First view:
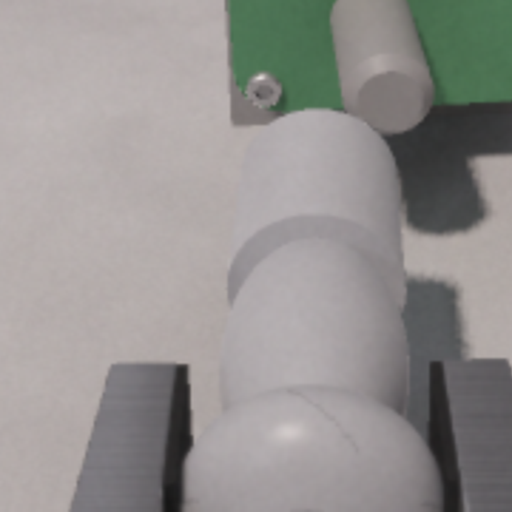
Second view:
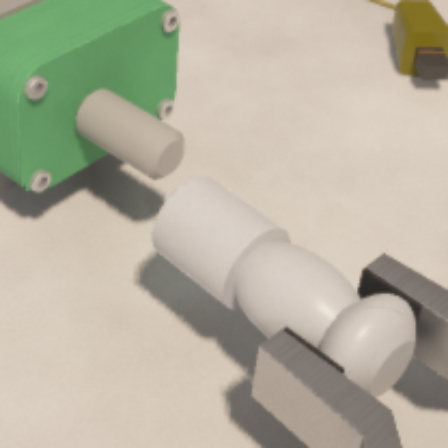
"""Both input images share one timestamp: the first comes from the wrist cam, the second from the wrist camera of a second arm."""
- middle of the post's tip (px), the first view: [389, 101]
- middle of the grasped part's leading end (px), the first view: [318, 176]
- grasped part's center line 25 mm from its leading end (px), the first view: [316, 293]
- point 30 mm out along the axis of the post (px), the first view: [416, 218]
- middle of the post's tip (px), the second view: [171, 158]
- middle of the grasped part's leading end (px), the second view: [185, 215]
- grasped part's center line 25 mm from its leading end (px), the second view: [259, 270]
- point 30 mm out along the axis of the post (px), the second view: [261, 213]
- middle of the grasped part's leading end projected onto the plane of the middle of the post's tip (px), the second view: [137, 185]
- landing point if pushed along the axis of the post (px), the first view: [312, 116]

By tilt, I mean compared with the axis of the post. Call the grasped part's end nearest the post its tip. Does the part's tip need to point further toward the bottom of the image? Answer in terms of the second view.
Yes

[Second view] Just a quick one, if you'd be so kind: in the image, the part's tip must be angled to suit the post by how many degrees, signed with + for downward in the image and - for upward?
+3.6°

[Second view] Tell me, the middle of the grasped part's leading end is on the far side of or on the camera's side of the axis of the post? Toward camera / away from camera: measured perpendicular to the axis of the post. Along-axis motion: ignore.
camera's side

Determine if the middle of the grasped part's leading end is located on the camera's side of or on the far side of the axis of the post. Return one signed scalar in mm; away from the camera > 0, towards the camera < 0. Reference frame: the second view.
-6.7

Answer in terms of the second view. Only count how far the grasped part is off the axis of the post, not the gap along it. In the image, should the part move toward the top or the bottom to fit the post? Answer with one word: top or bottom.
top

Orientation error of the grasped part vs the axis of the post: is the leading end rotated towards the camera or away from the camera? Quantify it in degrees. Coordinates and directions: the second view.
2.7 degrees away

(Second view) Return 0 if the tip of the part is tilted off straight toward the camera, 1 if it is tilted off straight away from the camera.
1

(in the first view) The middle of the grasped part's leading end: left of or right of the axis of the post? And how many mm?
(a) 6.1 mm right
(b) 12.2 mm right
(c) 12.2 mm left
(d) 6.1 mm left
c

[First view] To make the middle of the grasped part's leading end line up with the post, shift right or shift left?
right
